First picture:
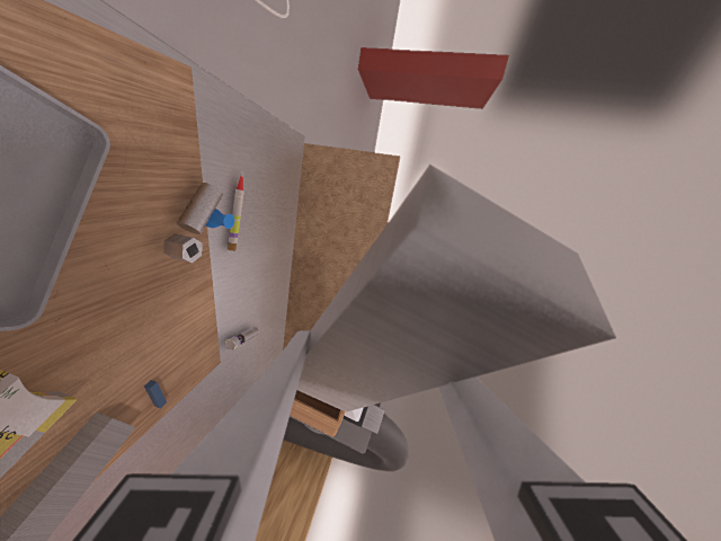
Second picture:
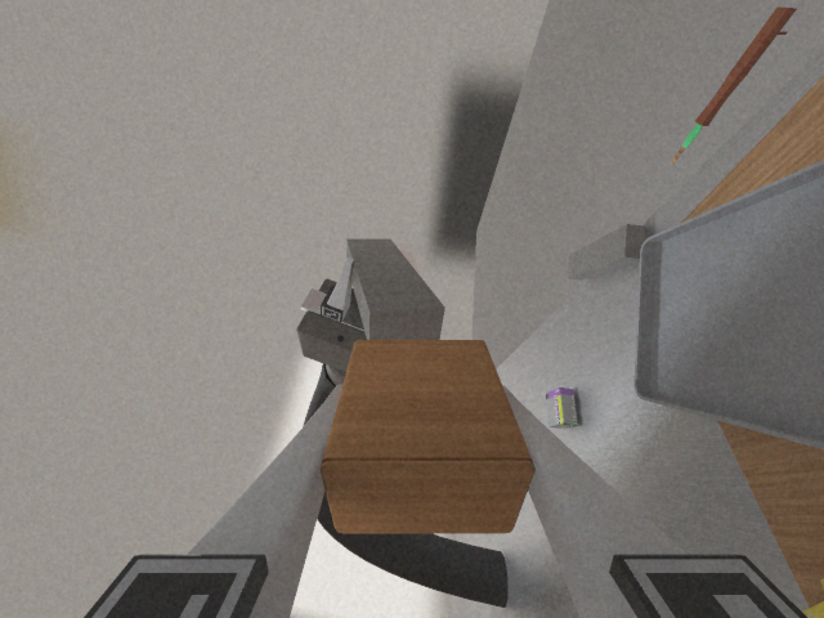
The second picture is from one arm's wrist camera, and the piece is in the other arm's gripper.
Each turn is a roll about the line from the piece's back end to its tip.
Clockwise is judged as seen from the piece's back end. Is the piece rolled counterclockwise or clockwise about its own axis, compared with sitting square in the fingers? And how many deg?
17° clockwise
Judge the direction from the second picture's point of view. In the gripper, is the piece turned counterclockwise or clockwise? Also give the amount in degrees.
17° counterclockwise
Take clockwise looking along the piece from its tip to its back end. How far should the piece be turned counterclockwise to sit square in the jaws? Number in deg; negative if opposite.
-17
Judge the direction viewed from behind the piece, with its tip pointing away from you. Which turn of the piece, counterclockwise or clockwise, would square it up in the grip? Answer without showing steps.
Counterclockwise
